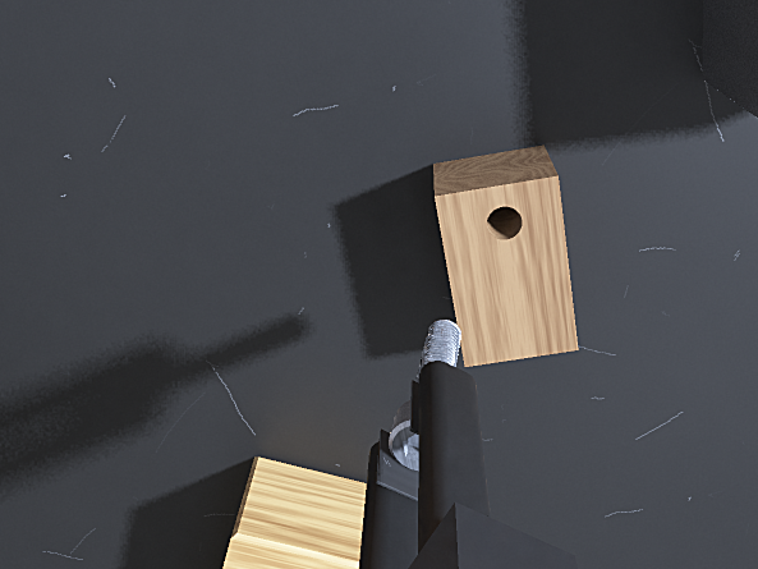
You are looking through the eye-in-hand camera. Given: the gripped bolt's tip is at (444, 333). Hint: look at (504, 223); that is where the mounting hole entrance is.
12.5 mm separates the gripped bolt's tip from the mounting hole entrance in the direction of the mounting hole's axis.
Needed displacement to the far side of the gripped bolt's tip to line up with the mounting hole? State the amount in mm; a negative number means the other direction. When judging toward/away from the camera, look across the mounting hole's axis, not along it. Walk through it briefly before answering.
Tip at (444, 333), mounting hole at (504, 223)
Gap along the axis ≈ 12.5 mm
Pushed straight in, it lands at (443, 309)
Its miss has a component of 77.2 px to the far side
Scale that way ≈ 3.8 px/mm
Offset = 77.2 / 3.8 = 20.3 mm
Answer: -20.3

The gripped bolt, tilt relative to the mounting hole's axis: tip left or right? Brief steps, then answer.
Tip at (444, 333)
10 mm back along its center line: (439, 356)
If it were straight, that would be at (445, 354)
The difference has a component of 6.1 px left
At about 4.49 px/mm, that's 6.1 / 4.49 = 1.4 mm
Its tail end leans asin(1.4 / 10) = 8° that way, so its tip points right
Answer: Right
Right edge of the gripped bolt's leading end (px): (460, 332)
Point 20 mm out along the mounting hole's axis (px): (512, 256)
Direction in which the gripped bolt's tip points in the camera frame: [0.13, -0.45, 0.88]
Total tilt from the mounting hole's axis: 8°
